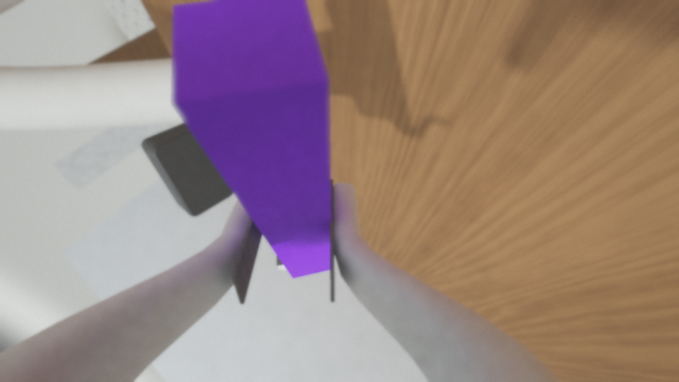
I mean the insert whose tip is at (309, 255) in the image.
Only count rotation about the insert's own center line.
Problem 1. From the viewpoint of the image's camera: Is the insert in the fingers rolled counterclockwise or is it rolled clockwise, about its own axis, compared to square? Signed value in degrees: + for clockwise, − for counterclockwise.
-12
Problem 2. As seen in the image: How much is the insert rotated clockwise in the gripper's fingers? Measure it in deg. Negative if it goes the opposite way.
-12
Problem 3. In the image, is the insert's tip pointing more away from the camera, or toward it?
Away
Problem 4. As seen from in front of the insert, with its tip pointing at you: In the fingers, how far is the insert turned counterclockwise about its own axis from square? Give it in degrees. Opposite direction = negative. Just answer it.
-12
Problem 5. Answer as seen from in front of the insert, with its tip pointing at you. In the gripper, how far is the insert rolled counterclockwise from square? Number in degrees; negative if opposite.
-12
